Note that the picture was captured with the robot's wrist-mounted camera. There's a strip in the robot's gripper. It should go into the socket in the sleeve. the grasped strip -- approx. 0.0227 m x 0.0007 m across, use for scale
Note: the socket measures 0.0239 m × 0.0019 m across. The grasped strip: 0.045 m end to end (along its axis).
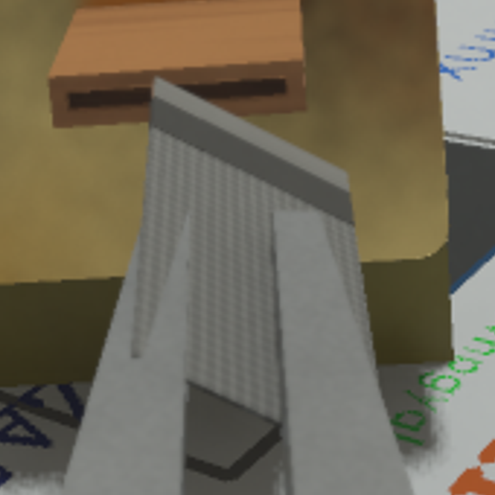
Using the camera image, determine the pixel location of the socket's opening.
[177, 94]
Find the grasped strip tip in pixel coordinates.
[250, 127]
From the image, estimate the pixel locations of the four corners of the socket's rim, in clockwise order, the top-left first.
[68, 93], [285, 78], [286, 95], [69, 109]
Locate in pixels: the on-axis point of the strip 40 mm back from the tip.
[261, 377]
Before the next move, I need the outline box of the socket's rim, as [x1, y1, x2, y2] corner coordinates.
[68, 78, 286, 109]
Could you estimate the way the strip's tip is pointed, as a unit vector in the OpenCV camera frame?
[0.00, -0.33, 0.94]
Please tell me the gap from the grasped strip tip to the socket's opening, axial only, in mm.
9.9 mm
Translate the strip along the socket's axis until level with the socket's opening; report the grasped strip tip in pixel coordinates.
[252, 94]
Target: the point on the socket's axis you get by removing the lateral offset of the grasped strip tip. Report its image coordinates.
[171, 127]
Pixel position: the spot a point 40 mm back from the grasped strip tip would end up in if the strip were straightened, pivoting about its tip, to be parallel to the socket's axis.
[242, 317]
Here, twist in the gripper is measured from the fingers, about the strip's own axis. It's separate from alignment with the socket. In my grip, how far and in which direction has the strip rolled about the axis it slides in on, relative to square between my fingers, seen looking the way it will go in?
29° clockwise
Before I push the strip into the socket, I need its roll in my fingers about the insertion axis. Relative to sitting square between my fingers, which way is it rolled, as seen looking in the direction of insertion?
Clockwise
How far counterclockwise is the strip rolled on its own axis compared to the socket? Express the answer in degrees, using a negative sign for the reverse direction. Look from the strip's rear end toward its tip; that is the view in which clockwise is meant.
-34
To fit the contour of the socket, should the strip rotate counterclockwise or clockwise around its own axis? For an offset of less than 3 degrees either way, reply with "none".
Counterclockwise
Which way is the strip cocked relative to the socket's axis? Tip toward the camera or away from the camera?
Toward
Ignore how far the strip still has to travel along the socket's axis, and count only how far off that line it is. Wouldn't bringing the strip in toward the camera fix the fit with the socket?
No
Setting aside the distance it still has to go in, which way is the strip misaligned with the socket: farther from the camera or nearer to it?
Nearer
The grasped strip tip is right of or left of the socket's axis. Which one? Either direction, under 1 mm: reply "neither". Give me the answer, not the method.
Right
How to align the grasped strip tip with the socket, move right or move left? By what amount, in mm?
Left, 8.2 mm
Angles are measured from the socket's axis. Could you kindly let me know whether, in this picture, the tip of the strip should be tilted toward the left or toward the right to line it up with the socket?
The tip should be tilted toward the right.
